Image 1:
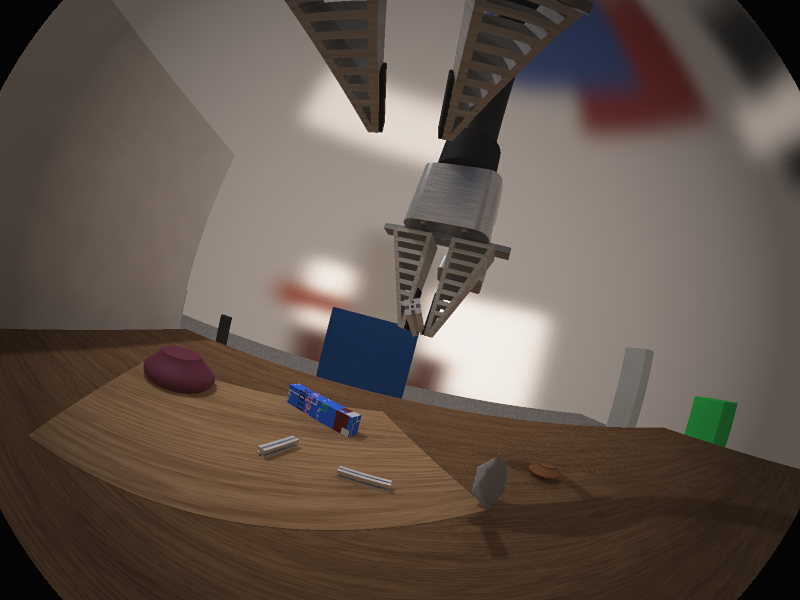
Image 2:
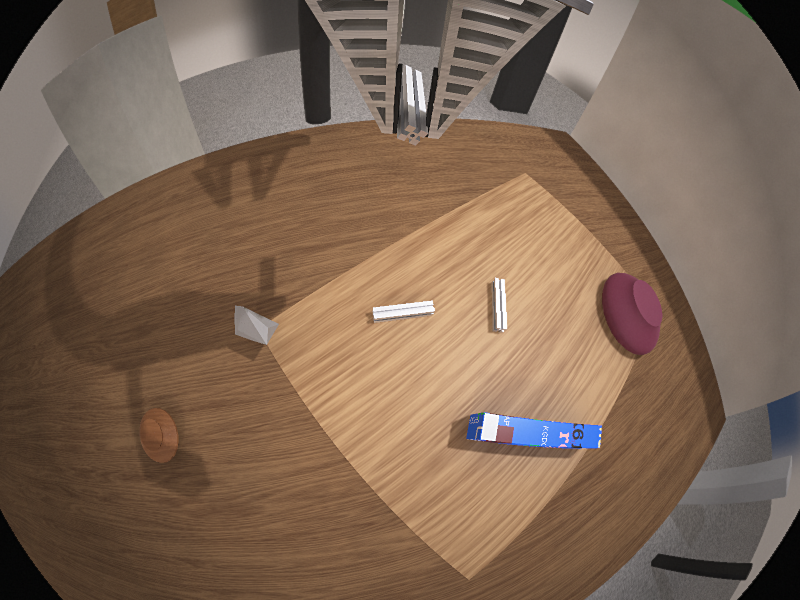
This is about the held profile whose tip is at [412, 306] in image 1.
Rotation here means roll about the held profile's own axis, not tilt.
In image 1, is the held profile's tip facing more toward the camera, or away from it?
Toward

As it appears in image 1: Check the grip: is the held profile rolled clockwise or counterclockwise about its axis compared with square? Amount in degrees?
28° counterclockwise

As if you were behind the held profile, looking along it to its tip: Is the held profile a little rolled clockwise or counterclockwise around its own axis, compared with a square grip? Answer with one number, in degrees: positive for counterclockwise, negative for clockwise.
-28

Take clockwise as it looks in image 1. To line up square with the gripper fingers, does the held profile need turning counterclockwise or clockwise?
Clockwise

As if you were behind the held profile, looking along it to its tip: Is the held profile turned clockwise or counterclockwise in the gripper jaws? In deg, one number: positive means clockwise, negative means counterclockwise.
28
